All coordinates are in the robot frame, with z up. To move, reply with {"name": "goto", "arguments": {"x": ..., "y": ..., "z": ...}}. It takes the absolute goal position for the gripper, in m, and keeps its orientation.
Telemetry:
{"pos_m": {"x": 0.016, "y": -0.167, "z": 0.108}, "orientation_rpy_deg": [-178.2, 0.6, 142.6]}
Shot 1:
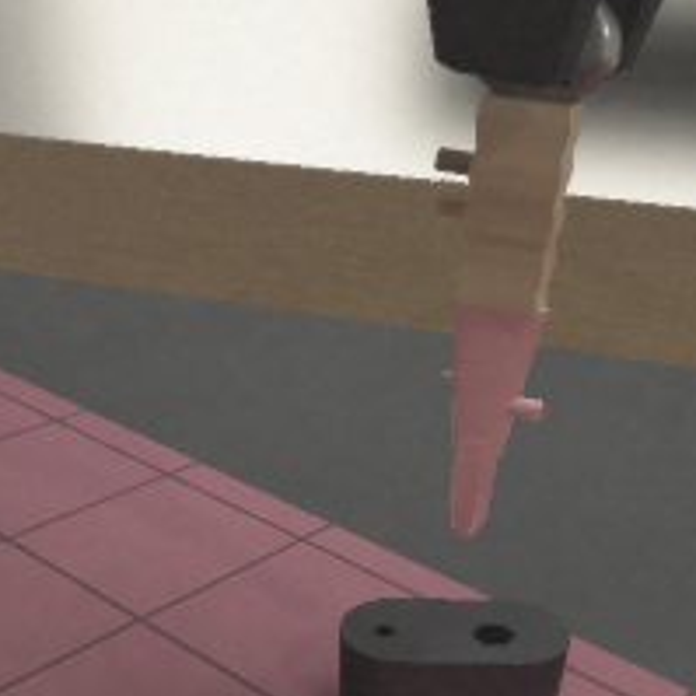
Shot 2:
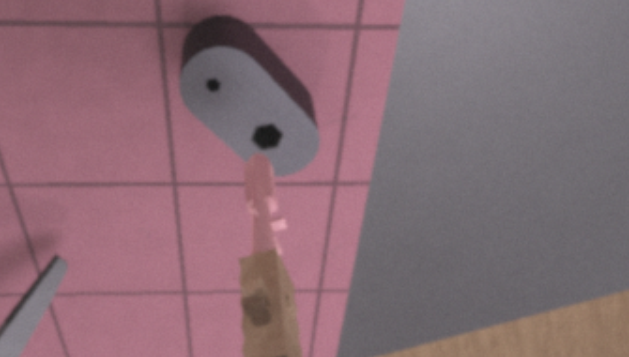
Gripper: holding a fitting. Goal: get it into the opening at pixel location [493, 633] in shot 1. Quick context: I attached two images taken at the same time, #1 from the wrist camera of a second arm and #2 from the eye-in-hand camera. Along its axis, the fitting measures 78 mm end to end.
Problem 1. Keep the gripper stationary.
{"name": "goto", "arguments": {"x": 0.016, "y": -0.167, "z": 0.108}}
